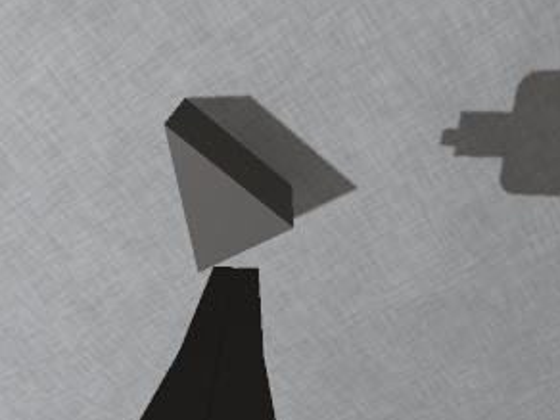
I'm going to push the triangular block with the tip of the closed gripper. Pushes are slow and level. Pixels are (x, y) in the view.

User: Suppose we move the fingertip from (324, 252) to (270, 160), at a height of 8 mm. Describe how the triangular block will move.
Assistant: It slides, and turns counterclockwise by about 40° (seen from above).
